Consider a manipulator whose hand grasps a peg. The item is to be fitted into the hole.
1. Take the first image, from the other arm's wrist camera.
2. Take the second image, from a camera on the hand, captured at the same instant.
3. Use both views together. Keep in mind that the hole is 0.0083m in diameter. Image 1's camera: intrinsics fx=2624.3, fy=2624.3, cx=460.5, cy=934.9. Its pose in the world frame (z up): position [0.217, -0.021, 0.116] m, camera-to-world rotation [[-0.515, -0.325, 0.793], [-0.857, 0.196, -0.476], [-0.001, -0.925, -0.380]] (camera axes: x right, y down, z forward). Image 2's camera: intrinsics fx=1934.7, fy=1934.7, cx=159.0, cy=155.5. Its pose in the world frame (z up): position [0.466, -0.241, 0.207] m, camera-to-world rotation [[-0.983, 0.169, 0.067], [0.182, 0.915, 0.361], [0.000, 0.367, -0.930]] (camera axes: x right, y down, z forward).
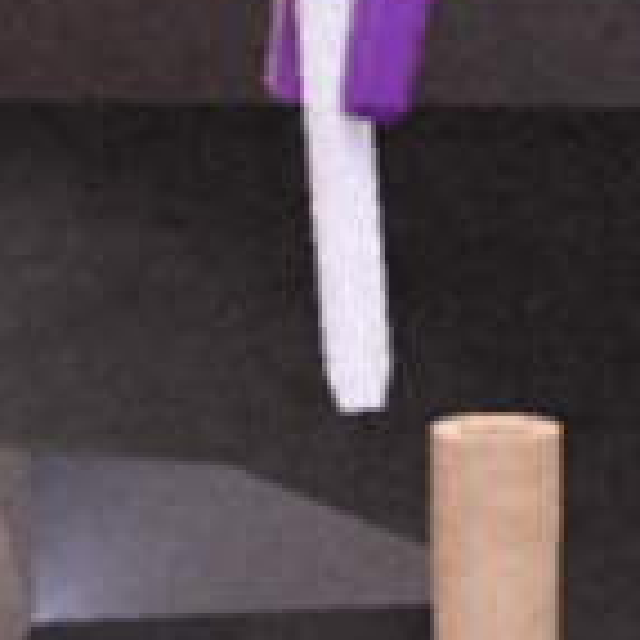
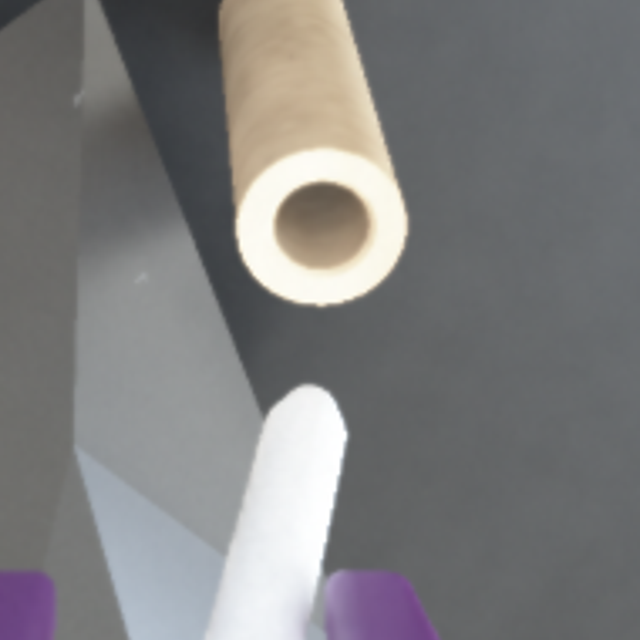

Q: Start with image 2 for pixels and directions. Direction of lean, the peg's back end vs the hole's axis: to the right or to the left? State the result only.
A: left
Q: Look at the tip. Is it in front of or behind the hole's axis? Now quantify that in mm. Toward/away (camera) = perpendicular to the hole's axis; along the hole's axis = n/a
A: behind, 15.1 mm
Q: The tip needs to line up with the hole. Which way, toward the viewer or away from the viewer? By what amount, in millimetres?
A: toward, 15.1 mm
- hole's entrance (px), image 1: (495, 428)
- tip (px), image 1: (361, 407)
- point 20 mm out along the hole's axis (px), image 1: (496, 244)
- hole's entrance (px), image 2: (321, 228)
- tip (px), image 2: (310, 408)
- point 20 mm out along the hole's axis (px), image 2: (342, 335)
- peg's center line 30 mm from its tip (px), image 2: (262, 611)
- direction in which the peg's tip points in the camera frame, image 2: [0.19, -0.37, 0.91]
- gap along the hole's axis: 3.2 mm
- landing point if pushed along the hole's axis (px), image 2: (307, 390)
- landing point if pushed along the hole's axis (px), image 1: (361, 437)
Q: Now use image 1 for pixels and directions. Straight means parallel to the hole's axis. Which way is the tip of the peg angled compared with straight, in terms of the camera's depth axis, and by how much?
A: Toward the camera, 10°
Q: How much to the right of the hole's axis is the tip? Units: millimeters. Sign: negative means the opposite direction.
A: -14.9
